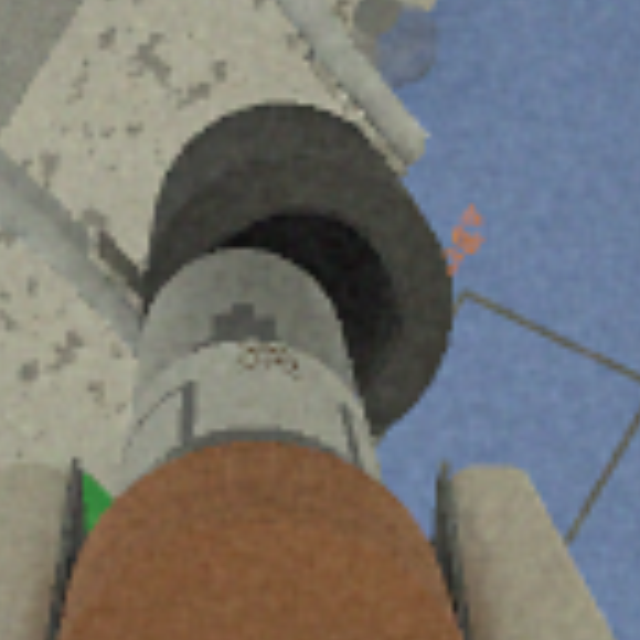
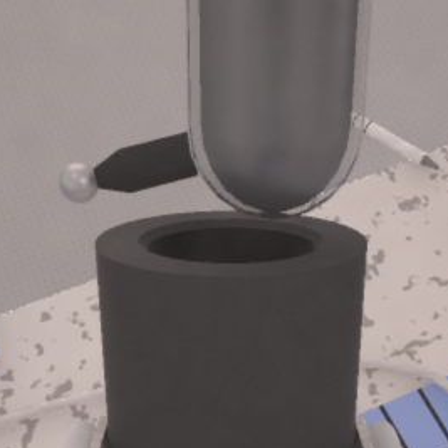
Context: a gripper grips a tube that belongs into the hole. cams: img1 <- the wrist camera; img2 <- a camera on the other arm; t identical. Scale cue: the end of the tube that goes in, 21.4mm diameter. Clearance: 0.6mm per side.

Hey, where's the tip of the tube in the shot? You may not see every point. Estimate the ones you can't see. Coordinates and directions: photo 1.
[240, 323]
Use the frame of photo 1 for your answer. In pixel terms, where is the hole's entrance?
[297, 311]
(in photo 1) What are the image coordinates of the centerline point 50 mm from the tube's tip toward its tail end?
[248, 481]
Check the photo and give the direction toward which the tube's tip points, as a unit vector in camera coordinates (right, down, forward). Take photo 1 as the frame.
[-0.01, -0.28, 0.96]
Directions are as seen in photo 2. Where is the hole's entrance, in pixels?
[231, 238]
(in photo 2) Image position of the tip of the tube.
[273, 215]
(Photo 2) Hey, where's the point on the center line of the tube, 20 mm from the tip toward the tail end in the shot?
[277, 43]
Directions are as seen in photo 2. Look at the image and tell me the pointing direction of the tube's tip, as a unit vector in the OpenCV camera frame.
[0.00, 0.91, 0.42]
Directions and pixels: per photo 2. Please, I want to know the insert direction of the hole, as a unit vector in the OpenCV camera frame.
[0.00, 0.91, 0.42]
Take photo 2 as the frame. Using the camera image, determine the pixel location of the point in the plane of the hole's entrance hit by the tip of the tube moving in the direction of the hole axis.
[272, 245]
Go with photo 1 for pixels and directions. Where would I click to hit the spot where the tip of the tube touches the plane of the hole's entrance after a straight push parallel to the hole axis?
[239, 315]
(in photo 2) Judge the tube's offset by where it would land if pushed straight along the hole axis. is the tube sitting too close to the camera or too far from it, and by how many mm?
too close to the camera, 3.8 mm
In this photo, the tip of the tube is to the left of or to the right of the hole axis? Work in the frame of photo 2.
right
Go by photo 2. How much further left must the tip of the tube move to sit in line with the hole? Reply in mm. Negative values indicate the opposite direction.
5.4
